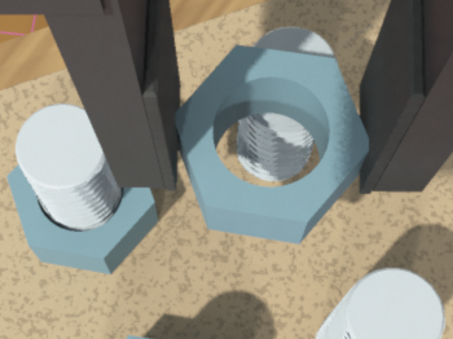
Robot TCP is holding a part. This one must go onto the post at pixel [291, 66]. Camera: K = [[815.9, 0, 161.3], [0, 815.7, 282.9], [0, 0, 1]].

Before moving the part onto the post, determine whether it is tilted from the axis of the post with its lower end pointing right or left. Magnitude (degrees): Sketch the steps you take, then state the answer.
Lower end at (266, 162)
10 mm back along its center line: (270, 131)
If it were straight, that would be at (273, 129)
The difference has a component of 2.2 px left
At about 9.08 px/mm, that's 2.2 / 9.08 = 0.2 mm
Its top leans asin(0.2 / 10) = 1° that way, so its lower end points right
So: right, 1°
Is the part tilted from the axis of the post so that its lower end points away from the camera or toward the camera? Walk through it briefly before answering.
If it were straight, the part would be seen about 21° from end-on
It's seen about 20° from end-on
Its top leans 21 - 20 = 1° toward the camera, so its lower end points away from the camera
So: away
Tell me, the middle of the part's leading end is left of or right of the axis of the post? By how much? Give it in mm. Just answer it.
left, 0.5 mm
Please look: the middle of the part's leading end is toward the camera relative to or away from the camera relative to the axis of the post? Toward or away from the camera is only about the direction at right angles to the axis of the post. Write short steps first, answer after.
Lower end at (266, 162), post at (291, 66)
Gap along the axis ≈ 0.6 mm
Pushed straight on, it lands at (266, 164)
Its miss has a component of 100.7 px toward the camera
Scale that way ≈ 7.46 px/mm
Offset = 100.7 / 7.46 = 13.5 mm
So: toward
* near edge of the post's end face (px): (282, 107)
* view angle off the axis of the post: 28°
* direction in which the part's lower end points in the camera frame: [0.08, 0.19, 0.98]
